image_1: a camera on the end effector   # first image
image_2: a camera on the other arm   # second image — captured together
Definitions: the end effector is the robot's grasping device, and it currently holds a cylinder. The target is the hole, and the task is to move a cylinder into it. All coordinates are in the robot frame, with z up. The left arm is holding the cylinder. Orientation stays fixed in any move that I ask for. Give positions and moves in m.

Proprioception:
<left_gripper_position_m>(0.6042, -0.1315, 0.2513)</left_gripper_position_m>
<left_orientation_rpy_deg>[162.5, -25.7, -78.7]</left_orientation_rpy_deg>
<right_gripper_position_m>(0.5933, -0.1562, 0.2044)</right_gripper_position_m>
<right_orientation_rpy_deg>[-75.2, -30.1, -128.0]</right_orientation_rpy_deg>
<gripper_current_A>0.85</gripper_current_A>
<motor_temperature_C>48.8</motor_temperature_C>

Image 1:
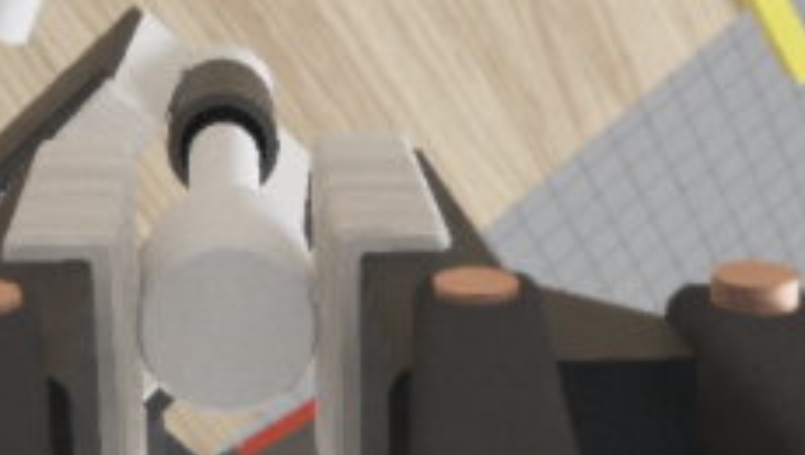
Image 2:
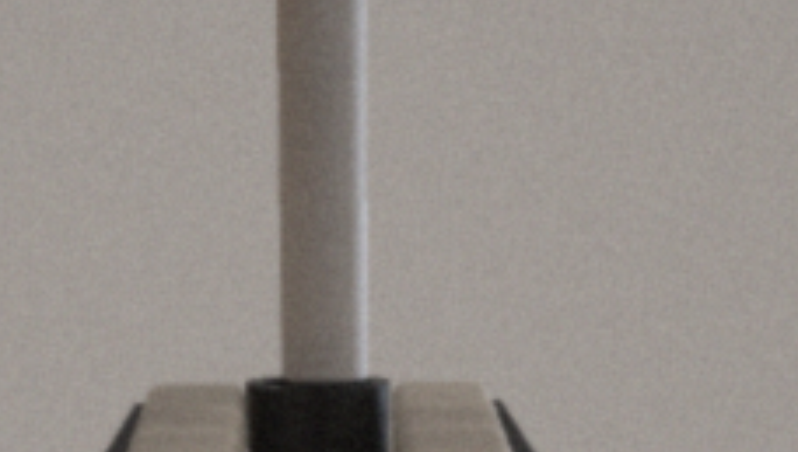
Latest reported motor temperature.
48.8 C

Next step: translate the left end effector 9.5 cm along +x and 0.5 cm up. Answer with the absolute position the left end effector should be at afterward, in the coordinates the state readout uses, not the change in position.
(0.6992, -0.1315, 0.2563)
